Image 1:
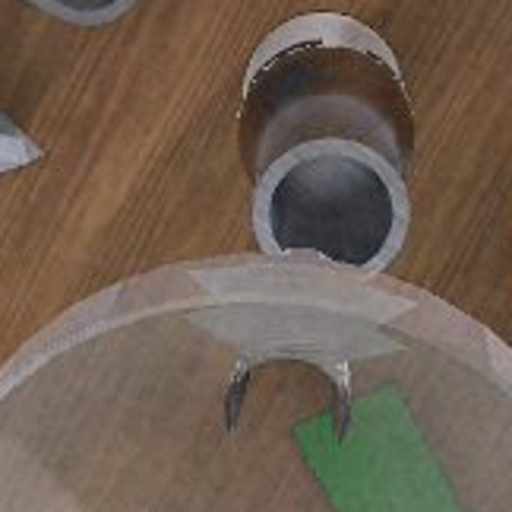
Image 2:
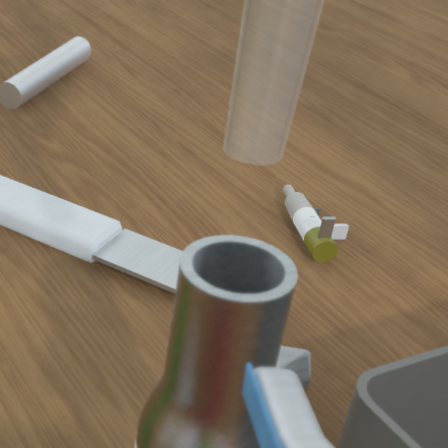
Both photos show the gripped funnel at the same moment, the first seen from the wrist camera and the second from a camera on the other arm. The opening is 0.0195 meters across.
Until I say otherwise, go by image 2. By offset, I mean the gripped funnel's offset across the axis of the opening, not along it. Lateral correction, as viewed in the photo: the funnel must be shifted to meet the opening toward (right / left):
Right
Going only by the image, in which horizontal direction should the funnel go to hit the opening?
Rightward
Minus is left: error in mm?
-1.5 mm
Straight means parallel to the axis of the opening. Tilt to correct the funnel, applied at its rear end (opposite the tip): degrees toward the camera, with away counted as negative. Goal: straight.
2°
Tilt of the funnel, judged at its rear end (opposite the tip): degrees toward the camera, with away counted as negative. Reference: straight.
-2°
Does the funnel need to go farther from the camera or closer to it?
Closer to the camera, by 5.6 mm.
